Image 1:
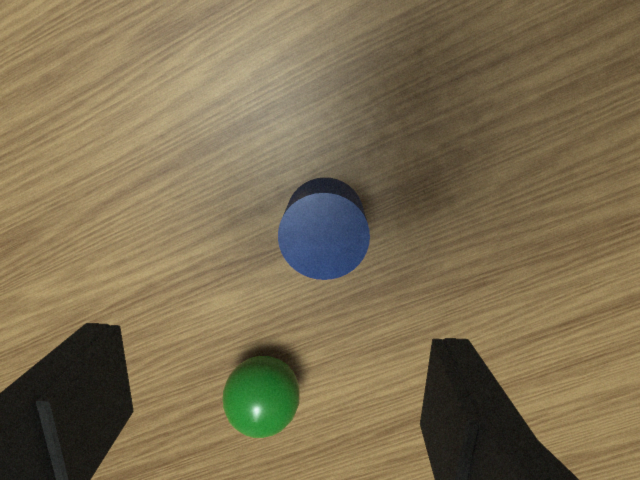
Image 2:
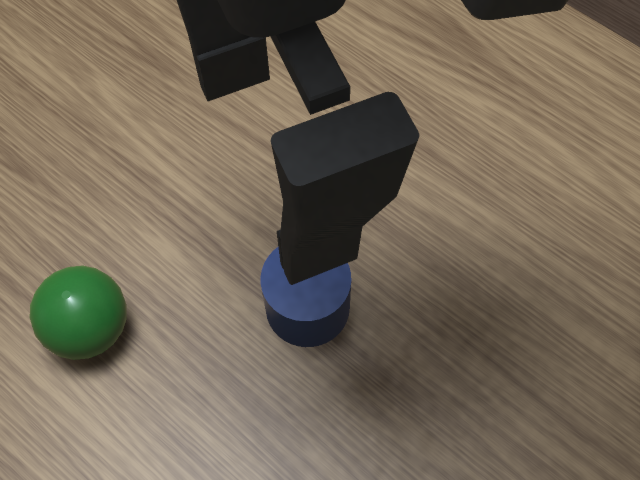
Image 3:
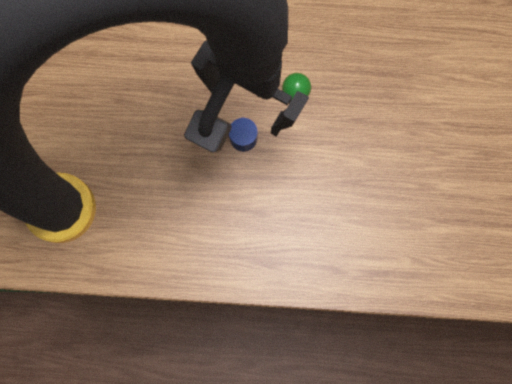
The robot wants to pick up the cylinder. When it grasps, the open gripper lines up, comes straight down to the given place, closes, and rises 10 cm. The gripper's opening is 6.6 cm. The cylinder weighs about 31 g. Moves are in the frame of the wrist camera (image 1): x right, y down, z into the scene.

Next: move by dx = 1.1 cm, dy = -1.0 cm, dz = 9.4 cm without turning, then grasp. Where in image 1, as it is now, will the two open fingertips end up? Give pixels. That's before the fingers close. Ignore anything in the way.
[250, 280] and [394, 286]

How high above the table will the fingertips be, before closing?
1.9 cm

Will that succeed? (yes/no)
no
